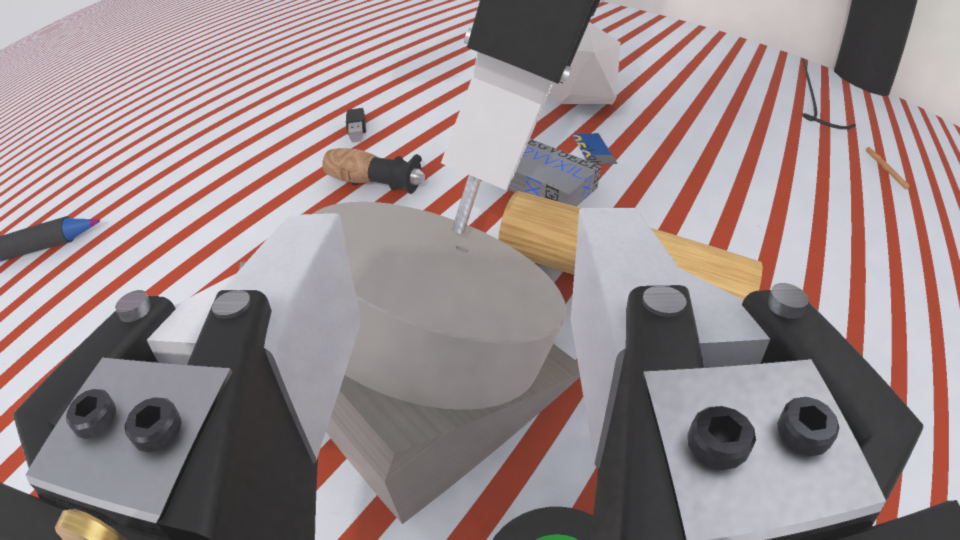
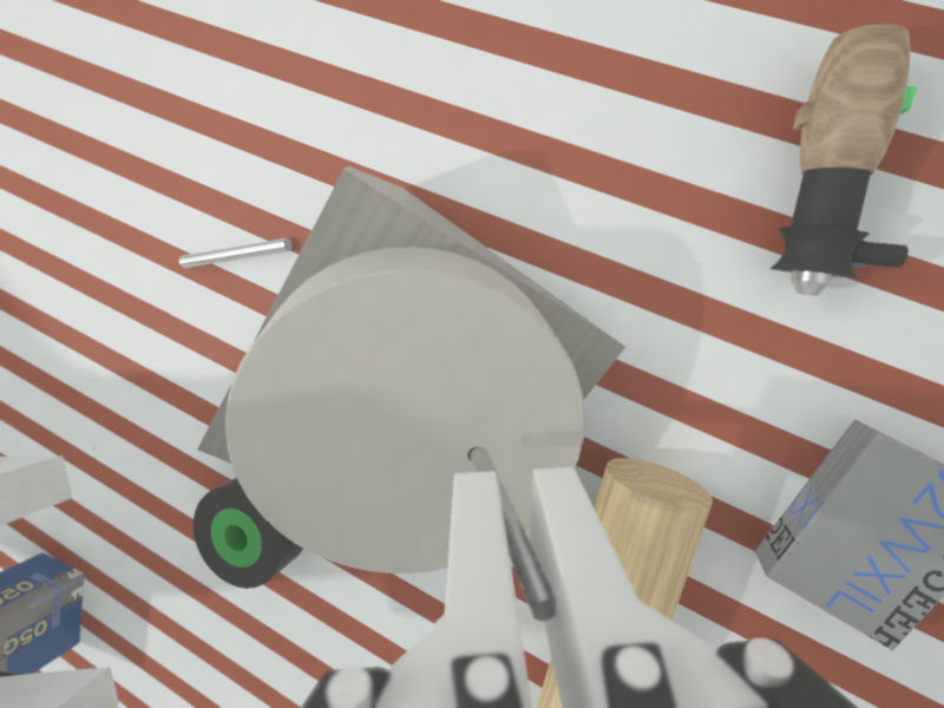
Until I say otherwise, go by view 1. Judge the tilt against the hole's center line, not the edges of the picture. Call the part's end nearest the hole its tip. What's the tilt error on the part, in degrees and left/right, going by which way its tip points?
3° right
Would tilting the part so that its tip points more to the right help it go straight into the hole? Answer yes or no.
no
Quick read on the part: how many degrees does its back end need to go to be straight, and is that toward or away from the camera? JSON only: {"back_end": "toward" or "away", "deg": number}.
{"back_end": "toward", "deg": 6}
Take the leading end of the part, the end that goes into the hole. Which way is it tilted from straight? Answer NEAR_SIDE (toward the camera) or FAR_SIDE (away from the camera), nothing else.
NEAR_SIDE
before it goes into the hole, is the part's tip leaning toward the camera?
yes
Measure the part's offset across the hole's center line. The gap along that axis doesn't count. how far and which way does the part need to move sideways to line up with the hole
3.3 mm right
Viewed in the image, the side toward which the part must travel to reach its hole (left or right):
Right
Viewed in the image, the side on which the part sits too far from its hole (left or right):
Left
